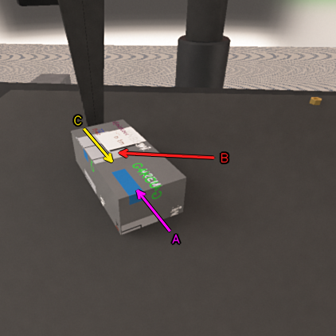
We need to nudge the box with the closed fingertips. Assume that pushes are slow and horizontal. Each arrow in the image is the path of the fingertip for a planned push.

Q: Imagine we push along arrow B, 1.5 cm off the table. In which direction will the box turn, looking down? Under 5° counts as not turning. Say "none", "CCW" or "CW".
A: CCW
